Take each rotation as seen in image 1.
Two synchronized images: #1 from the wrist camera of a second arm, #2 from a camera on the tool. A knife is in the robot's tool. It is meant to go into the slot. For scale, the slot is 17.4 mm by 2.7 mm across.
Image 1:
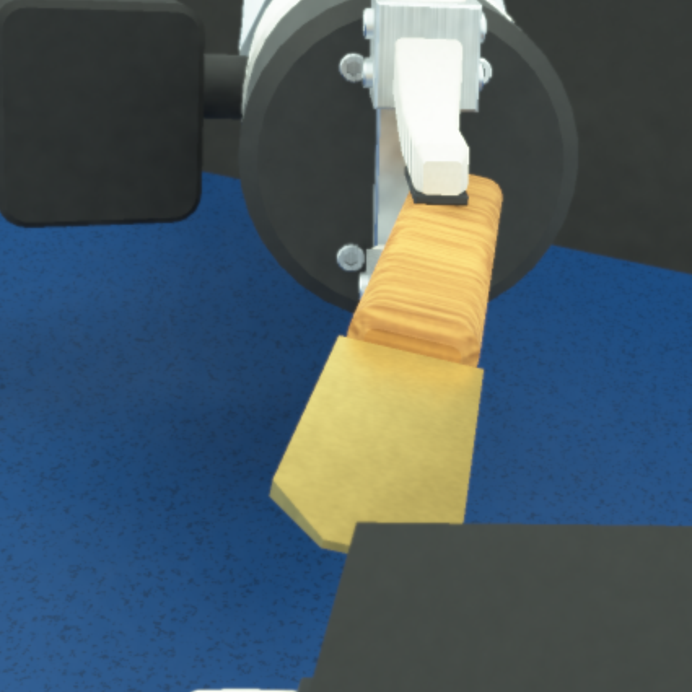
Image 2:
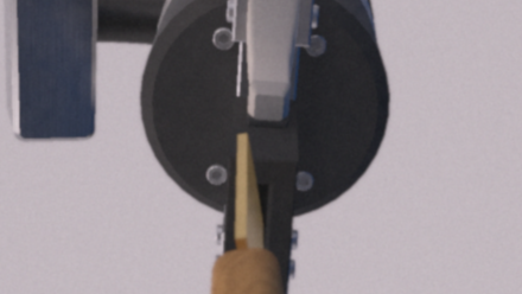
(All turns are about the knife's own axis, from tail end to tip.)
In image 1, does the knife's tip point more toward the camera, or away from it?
toward
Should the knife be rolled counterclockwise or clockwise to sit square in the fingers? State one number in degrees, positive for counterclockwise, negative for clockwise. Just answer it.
11
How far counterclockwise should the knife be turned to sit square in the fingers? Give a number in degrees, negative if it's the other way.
11
